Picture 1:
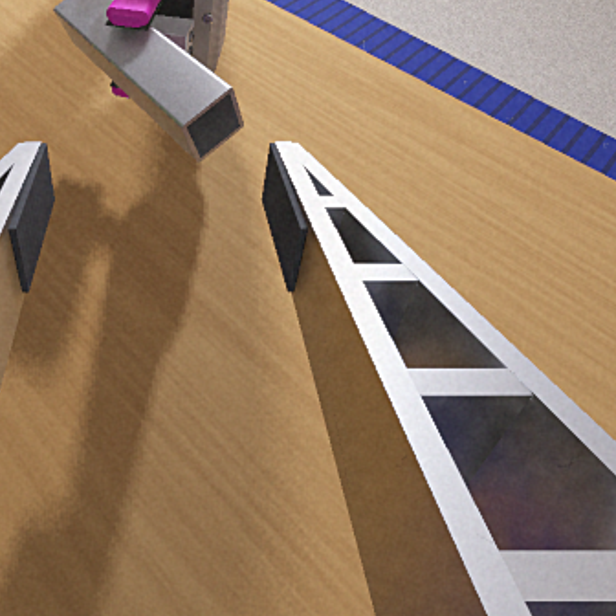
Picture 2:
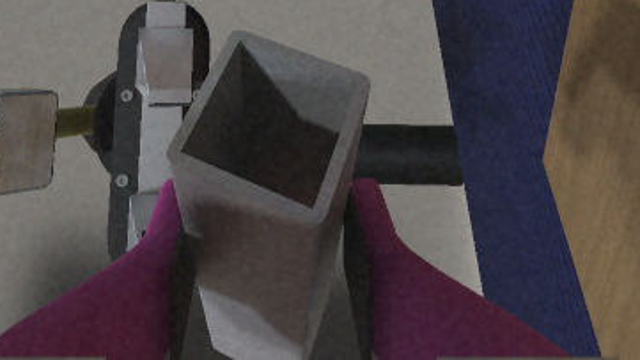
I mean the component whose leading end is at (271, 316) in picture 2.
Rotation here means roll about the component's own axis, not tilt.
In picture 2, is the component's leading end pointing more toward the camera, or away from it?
Away
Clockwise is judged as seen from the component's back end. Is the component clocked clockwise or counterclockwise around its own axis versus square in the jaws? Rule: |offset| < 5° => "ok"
Clockwise
